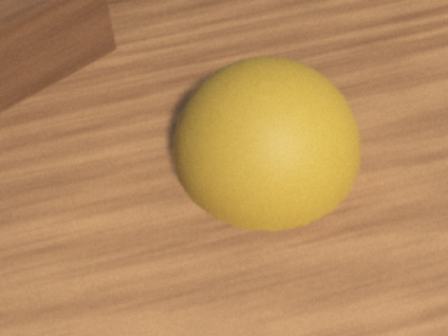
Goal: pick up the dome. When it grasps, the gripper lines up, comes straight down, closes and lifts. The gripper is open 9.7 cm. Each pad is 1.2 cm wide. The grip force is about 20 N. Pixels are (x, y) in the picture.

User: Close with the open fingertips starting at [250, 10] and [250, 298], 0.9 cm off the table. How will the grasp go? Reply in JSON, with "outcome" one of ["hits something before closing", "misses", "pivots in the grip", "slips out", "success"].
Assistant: {"outcome": "success"}
